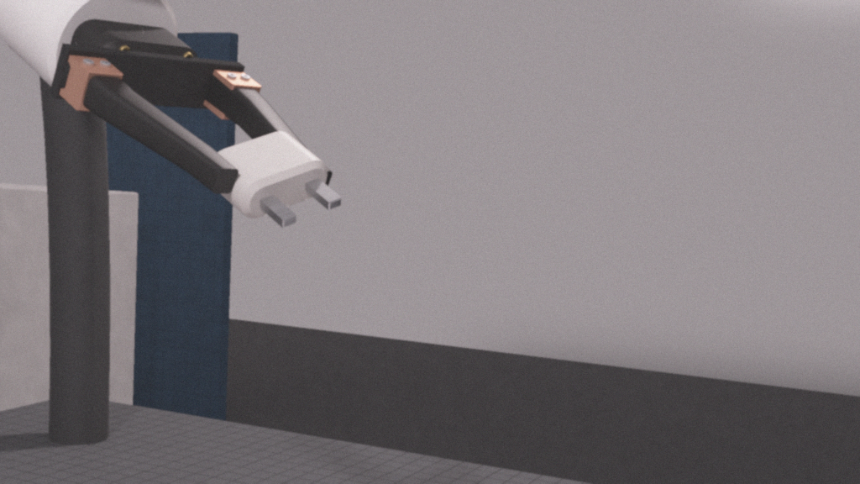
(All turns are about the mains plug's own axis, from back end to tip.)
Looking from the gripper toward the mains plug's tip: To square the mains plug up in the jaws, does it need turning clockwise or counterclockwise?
counterclockwise
